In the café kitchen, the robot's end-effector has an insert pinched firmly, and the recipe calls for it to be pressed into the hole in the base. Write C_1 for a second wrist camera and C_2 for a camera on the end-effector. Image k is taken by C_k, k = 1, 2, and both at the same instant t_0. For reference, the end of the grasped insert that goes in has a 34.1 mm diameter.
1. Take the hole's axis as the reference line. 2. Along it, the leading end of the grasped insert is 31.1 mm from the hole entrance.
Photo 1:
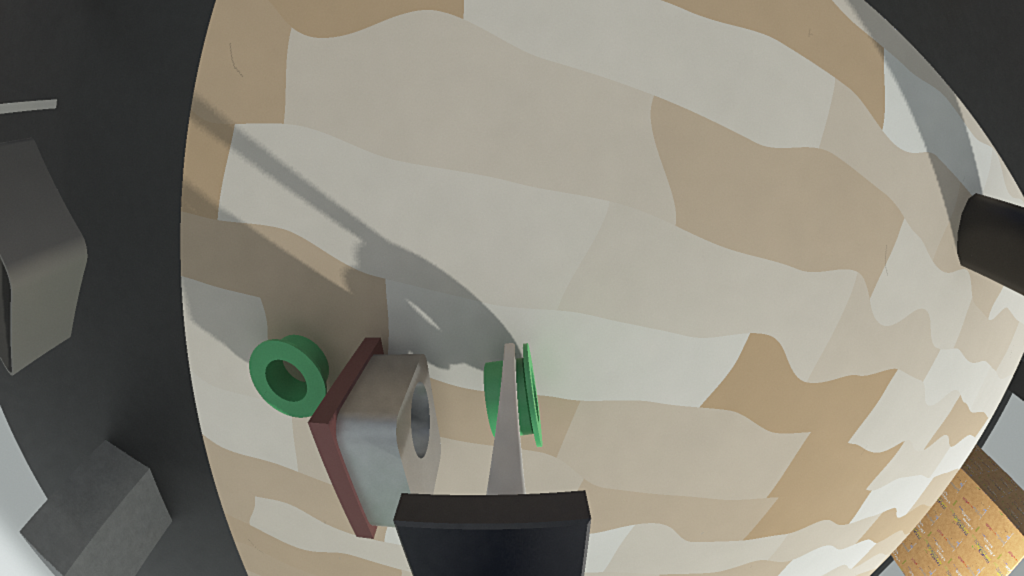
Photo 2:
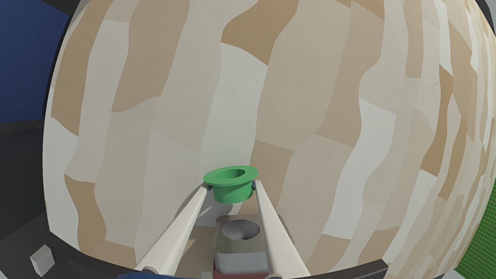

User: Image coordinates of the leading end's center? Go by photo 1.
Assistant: (491, 400)
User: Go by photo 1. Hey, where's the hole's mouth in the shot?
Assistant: (421, 420)
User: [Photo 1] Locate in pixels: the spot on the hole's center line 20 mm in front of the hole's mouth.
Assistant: (466, 420)
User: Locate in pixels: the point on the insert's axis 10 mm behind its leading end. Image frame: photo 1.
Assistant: (513, 397)
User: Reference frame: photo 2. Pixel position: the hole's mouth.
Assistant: (240, 229)
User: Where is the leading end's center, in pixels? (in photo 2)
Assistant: (233, 194)
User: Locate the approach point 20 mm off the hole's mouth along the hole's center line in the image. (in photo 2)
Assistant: (240, 209)
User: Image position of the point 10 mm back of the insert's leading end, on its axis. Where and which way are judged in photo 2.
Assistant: (232, 184)
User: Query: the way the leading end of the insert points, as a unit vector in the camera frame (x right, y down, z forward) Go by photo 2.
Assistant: [0.12, 0.98, 0.15]
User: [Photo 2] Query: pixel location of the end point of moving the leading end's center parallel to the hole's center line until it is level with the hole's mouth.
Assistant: (234, 224)
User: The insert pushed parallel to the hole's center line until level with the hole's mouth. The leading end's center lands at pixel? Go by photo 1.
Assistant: (422, 401)
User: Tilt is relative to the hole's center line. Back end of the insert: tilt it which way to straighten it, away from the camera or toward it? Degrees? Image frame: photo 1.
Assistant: Away from the camera, 4°
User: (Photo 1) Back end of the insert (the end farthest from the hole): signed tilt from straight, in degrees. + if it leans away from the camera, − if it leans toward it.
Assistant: -4°
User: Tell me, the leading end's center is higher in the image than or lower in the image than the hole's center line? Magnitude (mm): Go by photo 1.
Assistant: 8.5 mm higher
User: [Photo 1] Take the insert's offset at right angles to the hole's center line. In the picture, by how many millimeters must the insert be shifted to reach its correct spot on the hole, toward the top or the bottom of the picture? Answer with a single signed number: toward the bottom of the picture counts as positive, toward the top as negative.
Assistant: +8.5 mm
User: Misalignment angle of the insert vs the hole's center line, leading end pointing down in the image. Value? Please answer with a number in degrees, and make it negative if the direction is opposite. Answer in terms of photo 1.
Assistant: 5
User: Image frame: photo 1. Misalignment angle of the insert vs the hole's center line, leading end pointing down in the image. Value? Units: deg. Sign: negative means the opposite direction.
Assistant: 5
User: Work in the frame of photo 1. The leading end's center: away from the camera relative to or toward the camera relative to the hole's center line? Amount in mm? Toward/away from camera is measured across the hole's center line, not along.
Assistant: 2.8 mm away
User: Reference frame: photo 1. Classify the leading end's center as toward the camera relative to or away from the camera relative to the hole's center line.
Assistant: Away
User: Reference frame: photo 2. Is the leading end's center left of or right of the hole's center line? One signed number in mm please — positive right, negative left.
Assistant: -5.3
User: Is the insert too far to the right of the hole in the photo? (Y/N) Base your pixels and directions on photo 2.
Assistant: N
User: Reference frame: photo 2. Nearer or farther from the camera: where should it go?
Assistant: nearer
